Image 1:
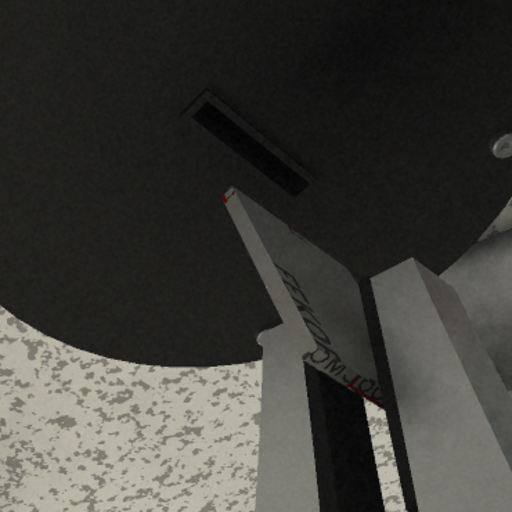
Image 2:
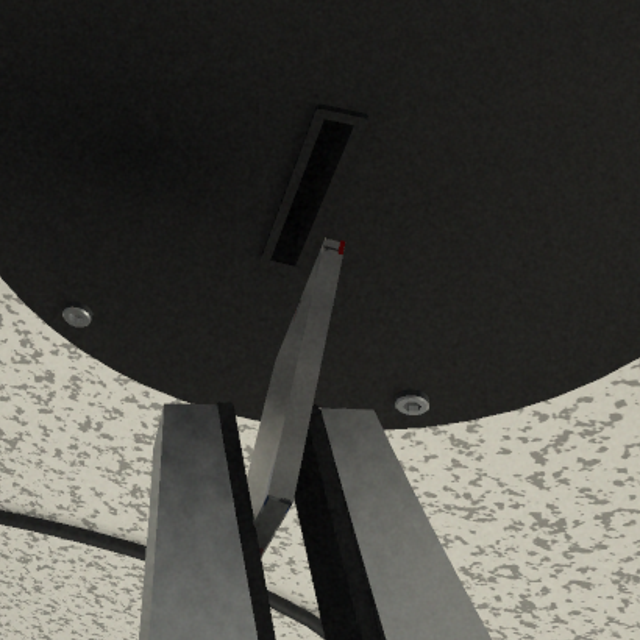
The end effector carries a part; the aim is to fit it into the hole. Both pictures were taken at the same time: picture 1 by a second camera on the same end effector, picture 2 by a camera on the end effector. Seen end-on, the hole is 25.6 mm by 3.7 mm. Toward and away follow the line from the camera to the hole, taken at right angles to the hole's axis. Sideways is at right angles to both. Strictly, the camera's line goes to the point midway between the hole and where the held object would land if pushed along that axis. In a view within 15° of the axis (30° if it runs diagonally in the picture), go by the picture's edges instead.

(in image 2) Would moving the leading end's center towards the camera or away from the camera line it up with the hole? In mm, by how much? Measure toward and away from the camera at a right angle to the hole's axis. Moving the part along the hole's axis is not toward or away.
0.0 mm
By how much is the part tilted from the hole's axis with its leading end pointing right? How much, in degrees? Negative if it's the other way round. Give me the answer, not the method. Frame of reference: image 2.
+5.7
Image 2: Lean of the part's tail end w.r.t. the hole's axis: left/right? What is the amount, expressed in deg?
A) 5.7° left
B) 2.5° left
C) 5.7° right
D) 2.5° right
A
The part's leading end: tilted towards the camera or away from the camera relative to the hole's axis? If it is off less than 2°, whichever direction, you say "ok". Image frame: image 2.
Towards
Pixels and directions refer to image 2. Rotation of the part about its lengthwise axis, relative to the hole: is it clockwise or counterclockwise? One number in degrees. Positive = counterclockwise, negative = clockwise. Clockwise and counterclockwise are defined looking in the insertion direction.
+1.8
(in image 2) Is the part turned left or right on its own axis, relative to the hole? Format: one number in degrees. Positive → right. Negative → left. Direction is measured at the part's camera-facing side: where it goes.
-1.8
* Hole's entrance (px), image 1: (253, 152)
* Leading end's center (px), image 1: (286, 233)
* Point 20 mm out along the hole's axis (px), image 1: (290, 228)
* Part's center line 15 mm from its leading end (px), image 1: (325, 299)
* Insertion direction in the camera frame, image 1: [-0.15, -0.54, 0.82]
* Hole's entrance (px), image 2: (308, 198)
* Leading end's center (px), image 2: (307, 305)
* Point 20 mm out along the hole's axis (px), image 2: (298, 305)
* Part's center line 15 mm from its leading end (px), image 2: (283, 409)
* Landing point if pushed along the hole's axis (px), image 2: (316, 199)
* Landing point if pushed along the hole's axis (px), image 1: (250, 156)
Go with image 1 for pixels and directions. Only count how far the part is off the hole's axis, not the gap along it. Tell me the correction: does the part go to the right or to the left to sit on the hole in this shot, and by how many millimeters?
To the right, 0.8 millimeters
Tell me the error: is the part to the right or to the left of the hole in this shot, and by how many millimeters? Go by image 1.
To the left, 0.8 millimeters
